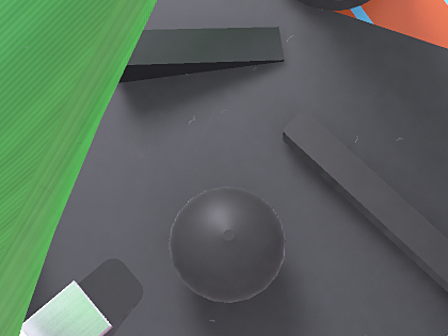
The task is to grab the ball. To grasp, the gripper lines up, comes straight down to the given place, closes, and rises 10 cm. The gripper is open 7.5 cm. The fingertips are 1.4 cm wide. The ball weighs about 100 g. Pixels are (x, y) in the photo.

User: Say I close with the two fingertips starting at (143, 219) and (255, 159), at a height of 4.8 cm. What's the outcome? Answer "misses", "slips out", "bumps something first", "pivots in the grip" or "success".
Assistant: slips out
